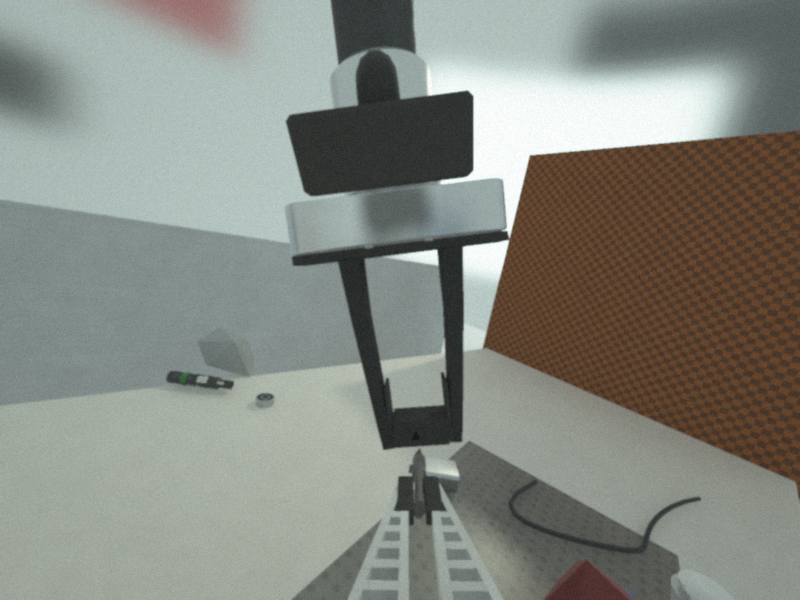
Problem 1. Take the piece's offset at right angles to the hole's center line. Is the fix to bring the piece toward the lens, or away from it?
Toward the lens, 4.2 mm.
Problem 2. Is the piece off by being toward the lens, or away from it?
Away from the lens, 4.2 mm.
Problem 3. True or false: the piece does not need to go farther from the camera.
True
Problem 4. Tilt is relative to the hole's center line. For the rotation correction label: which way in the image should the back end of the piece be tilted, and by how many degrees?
Right, 2.0°
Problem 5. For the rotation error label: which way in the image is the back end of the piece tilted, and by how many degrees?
Left, 2.0°
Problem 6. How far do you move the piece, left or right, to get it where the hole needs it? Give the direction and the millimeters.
1.1 mm left
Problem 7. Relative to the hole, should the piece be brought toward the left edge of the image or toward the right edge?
It should be brought toward the left edge.
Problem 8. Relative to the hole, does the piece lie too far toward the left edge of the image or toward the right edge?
It lies too far toward the right edge.
